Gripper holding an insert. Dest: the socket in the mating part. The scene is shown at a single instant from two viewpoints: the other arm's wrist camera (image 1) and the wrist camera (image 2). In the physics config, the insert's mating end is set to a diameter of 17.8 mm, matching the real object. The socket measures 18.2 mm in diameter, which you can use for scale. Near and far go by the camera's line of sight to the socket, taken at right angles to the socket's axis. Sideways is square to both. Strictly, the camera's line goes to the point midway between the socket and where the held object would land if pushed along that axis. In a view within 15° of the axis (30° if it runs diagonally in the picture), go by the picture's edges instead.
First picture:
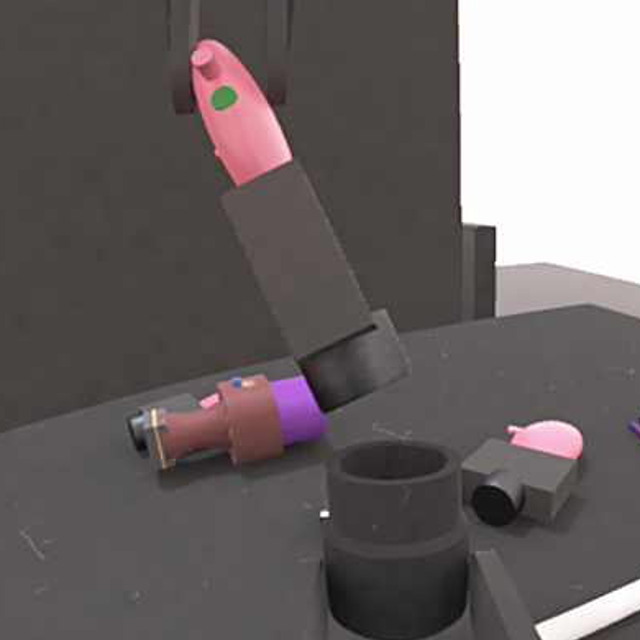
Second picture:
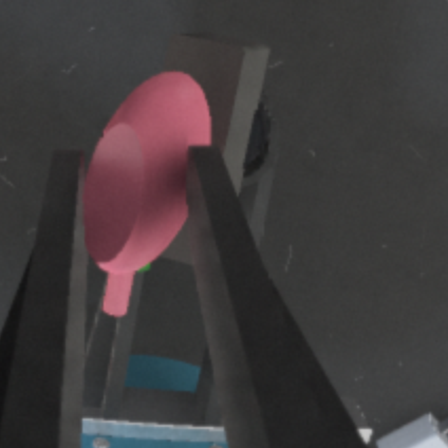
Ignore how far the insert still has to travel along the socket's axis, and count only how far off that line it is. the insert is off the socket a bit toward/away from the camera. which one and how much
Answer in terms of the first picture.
away, 8.4 mm
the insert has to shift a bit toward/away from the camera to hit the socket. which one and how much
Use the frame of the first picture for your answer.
toward, 8.4 mm
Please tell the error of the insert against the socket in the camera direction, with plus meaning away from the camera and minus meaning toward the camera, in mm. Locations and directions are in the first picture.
+8.4 mm
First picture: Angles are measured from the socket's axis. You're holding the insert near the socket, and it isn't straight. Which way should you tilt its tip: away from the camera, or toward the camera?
away
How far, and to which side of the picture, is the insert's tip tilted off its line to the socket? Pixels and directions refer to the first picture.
23° to the right
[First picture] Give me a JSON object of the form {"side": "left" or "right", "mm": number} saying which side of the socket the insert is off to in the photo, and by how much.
{"side": "left", "mm": 3.8}
